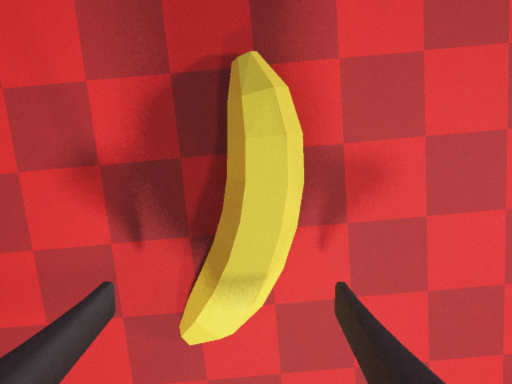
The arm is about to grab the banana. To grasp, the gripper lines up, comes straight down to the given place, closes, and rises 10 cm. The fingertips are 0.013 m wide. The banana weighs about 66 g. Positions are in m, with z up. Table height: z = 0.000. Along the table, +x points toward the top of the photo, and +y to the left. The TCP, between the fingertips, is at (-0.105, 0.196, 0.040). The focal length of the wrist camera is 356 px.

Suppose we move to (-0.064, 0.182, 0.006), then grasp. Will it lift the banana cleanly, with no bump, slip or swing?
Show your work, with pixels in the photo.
Open fingertips: (172, 173) and (352, 173)
Their height above the table: 0.006 m
Way in: clear.
The fingers overlap it by 0.022 m from their tips.
Width at the pads: 0.032 m
Once gripped, the pads press on it head-on.
Weight: about 66 g
Center of mass: (249, 215), 0.018 m horizontally from the middle of where it's gripped
The pads can hold that.
Answer: Yes.

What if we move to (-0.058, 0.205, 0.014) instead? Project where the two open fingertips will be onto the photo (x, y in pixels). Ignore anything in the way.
(109, 162) and (302, 163)

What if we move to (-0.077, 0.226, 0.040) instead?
(23, 219) and (251, 220)
